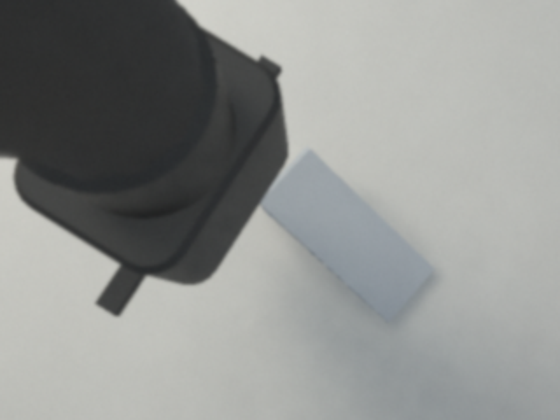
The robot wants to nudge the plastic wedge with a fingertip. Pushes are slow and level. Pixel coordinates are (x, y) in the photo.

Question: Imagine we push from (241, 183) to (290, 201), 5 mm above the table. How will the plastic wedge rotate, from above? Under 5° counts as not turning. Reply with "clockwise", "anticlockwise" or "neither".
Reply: neither
